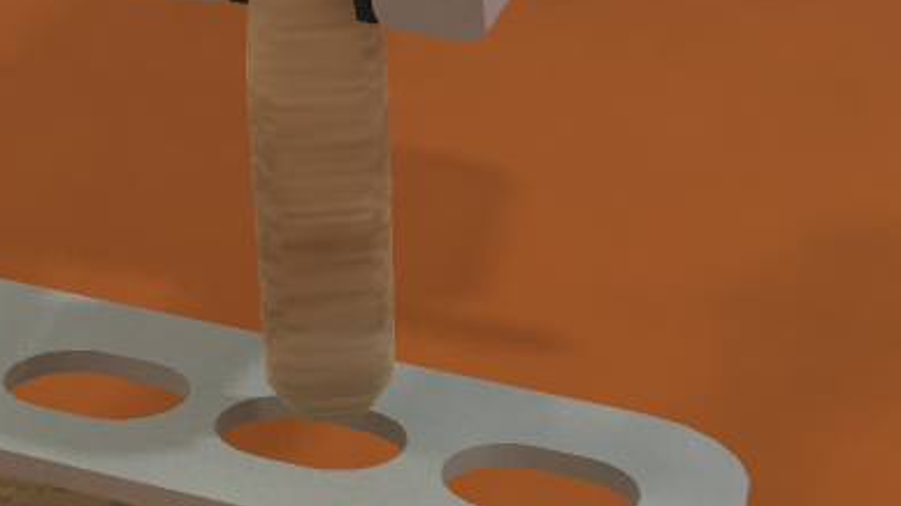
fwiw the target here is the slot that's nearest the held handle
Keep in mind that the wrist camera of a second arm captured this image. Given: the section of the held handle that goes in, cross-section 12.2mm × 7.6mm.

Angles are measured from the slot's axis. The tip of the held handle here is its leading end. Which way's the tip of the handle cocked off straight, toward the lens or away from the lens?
Away
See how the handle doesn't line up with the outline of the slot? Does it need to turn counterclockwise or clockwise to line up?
clockwise
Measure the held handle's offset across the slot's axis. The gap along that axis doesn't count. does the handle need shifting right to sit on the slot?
no
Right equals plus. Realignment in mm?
-2 mm
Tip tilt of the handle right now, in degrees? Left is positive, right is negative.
-4°
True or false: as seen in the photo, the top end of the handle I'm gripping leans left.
True
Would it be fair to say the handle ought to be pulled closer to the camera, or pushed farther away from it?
pulled
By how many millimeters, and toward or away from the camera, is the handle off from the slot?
1 mm away from the camera.
